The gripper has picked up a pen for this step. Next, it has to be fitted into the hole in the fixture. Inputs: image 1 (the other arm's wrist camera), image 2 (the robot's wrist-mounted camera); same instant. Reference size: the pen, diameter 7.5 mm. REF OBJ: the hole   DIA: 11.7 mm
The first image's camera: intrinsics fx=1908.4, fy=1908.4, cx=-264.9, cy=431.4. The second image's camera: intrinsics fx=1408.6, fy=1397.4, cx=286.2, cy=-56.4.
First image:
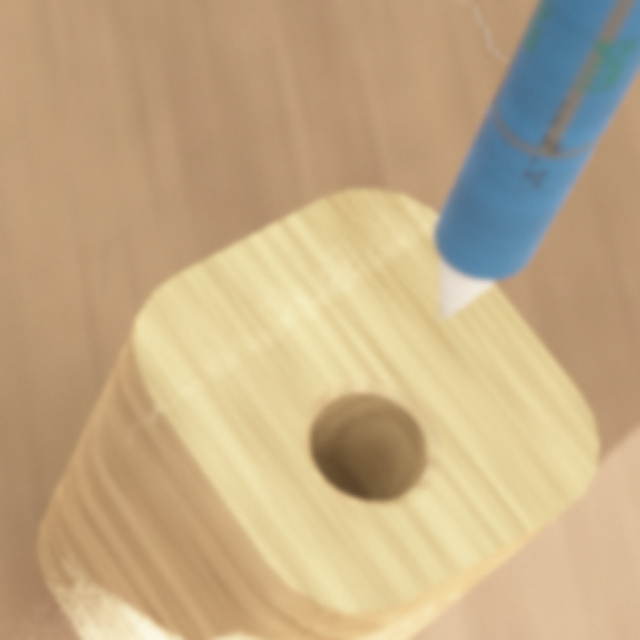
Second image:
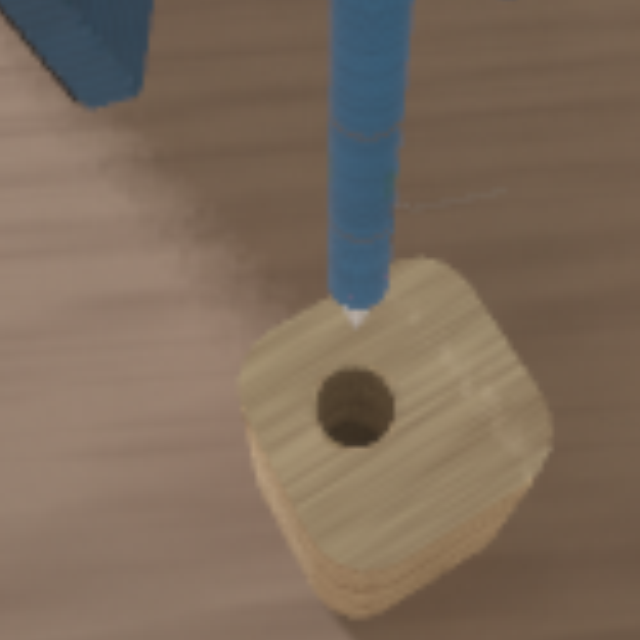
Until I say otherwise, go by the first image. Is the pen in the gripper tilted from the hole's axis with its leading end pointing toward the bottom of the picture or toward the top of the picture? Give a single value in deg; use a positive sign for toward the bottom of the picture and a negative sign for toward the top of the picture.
0
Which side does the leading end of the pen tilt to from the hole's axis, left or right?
right
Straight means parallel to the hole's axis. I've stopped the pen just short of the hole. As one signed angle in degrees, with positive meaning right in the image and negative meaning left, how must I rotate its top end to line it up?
7°
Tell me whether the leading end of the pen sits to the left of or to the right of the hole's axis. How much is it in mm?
left, 3.4 mm
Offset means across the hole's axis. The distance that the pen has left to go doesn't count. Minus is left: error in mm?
-3.4 mm
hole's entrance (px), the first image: x=371, y=443
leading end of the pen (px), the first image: x=444, y=314
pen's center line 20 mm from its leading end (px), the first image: x=505, y=197
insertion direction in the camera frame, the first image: [-0.01, 0.38, 0.93]
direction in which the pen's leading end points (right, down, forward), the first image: [0.12, 0.38, 0.92]
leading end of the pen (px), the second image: x=355, y=325
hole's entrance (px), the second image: x=355, y=405
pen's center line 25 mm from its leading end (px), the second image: x=359, y=239
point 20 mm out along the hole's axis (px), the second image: x=358, y=371
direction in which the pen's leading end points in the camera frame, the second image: [0.02, 0.62, 0.79]
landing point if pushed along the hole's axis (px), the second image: x=352, y=382
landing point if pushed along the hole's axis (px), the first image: x=336, y=447
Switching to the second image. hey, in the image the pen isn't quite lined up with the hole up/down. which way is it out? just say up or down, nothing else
up
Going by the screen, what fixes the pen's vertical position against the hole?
Bring it lower
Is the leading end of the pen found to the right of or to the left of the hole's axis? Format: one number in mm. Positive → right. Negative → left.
-0.4
